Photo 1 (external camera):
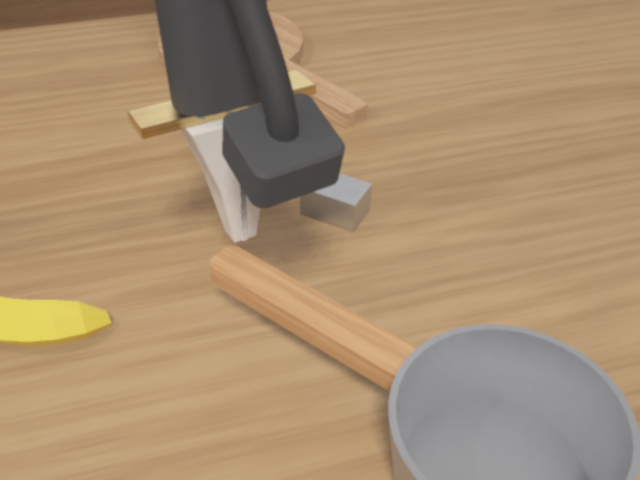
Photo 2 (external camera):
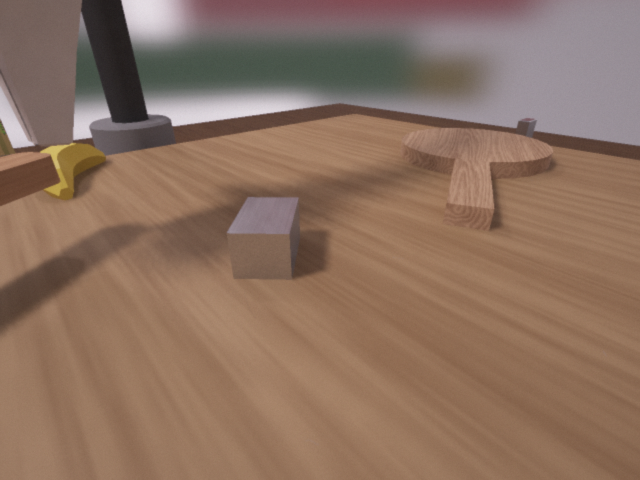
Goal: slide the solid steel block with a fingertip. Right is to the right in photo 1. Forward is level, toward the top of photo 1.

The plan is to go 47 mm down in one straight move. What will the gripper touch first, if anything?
The pan
